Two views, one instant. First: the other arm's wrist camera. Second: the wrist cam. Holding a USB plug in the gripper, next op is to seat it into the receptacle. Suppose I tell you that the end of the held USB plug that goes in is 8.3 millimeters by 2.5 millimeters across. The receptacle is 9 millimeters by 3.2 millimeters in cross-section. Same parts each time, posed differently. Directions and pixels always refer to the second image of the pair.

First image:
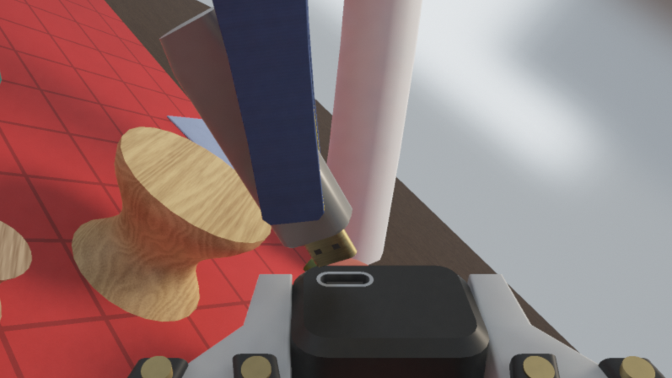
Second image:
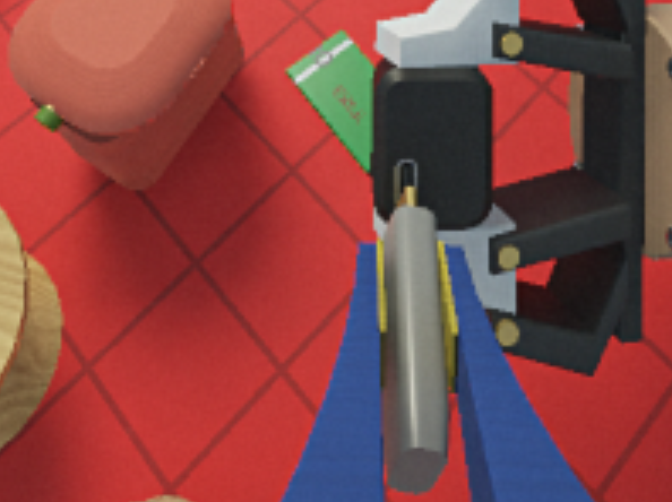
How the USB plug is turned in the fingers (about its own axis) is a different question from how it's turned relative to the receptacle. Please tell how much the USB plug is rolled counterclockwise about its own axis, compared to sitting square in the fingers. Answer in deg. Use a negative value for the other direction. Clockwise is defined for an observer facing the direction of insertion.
-15
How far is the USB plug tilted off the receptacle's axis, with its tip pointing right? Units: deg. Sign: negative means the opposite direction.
8
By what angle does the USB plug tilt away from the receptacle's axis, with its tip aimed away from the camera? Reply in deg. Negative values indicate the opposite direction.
-28
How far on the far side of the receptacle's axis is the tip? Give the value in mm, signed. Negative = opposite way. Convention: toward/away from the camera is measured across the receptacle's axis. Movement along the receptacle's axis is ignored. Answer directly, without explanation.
1.4
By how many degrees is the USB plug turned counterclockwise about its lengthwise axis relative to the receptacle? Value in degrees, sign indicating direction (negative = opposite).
-15
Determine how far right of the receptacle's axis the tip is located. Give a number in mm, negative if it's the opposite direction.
-0.7
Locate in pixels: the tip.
(406, 199)
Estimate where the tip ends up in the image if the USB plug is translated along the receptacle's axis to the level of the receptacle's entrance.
(404, 192)

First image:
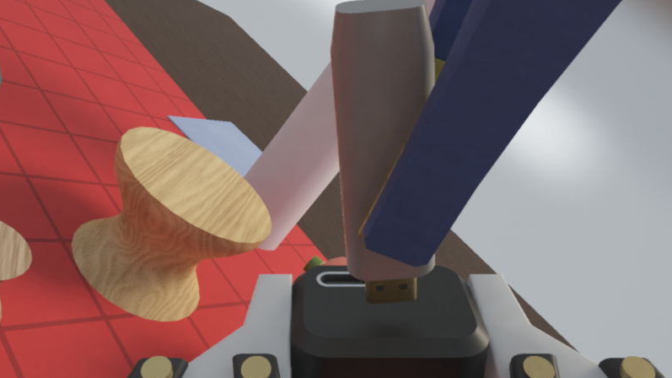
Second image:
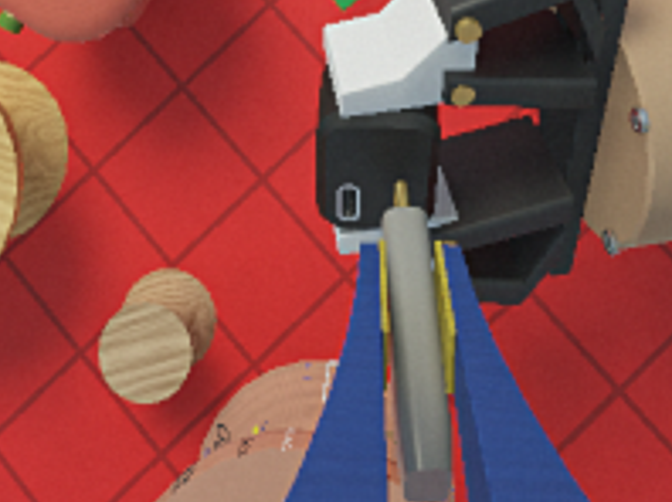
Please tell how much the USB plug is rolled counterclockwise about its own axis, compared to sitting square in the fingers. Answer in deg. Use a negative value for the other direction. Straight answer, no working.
0
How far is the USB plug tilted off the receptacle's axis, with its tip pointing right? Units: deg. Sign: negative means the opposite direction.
-3
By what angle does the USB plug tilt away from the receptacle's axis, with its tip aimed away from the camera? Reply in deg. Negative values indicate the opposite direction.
-5
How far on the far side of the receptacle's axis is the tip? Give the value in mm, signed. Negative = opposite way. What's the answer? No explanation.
-6.6
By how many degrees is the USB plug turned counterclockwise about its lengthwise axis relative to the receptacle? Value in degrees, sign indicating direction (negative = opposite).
0
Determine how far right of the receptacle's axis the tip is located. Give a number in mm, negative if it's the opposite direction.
10.3
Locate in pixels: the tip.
(400, 194)
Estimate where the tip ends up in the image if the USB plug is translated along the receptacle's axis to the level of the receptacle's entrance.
(400, 180)

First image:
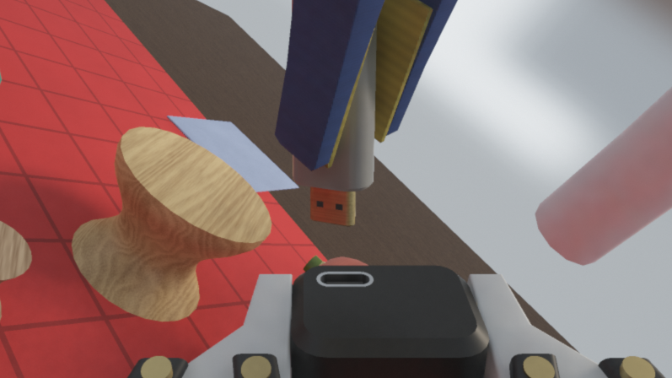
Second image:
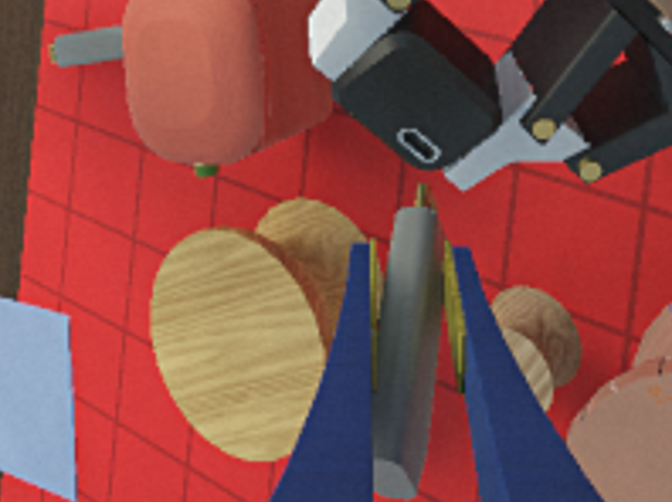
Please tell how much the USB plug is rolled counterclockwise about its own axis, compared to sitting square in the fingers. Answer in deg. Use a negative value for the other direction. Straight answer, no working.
19
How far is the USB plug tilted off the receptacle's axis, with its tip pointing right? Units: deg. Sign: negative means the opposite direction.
8
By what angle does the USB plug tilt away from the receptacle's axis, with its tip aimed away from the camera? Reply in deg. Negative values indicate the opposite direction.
-7
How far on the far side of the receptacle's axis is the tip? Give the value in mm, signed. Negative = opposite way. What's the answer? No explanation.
1.9
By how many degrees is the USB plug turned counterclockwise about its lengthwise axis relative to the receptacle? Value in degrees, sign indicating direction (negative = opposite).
-28
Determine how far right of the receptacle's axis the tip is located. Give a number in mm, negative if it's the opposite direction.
1.6
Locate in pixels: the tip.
(428, 196)
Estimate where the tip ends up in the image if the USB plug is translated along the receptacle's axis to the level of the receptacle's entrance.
(426, 152)
